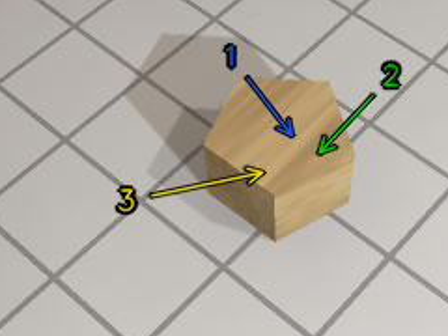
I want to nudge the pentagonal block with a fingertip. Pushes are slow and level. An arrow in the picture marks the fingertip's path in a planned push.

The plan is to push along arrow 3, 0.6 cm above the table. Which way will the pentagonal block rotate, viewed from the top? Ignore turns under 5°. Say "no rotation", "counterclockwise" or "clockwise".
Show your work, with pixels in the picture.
The push goes from (151, 195) to (262, 172).
In the picture, it goes mostly right.
The center of mass is at (280, 154). Projected to the push's height, it's at (280, 169).
The push's line passes through the center of mass.
Pushing right, through the center of mass, slides it with almost no turn.
Answer: no rotation
